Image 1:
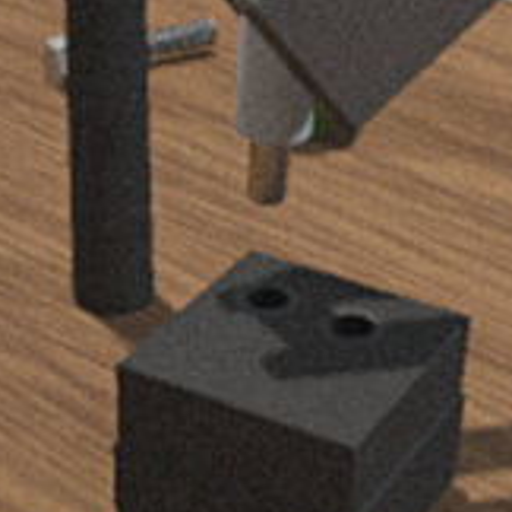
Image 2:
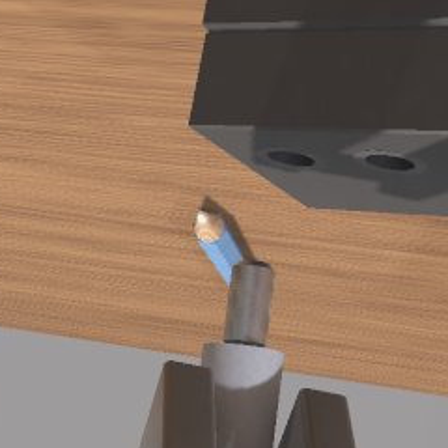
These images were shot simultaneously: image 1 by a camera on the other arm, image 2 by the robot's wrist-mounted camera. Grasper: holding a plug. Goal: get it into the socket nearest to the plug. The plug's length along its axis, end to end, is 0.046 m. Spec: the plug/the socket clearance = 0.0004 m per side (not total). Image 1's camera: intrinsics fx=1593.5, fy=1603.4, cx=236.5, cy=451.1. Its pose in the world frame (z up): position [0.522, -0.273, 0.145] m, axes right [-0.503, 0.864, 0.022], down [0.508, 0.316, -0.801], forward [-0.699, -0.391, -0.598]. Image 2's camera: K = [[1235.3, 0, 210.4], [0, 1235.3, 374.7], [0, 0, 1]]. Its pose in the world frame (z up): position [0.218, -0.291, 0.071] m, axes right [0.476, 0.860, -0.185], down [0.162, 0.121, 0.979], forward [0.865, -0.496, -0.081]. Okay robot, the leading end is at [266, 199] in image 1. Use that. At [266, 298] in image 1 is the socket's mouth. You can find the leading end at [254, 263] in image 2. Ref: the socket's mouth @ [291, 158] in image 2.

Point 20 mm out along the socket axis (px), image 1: [271, 167]
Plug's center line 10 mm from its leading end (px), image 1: [271, 133]
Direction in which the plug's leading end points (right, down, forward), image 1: [-0.06, 0.77, 0.63]
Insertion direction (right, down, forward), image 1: [-0.02, 0.80, 0.60]
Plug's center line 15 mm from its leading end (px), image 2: [239, 381]
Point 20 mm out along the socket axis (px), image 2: [262, 312]
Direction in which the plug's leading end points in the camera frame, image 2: [0.13, -0.99, 0.09]
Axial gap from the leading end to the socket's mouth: 14.1 mm
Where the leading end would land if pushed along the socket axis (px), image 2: [275, 154]
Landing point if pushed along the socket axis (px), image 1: [262, 290]
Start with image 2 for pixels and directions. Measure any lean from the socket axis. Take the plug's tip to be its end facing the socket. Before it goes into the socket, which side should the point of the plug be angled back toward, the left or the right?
It should be angled back toward the right.
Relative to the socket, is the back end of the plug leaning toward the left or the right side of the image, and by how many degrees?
Toward the right side, 3 degrees
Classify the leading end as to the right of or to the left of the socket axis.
Left
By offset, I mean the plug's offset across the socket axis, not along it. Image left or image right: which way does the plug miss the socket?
Image left
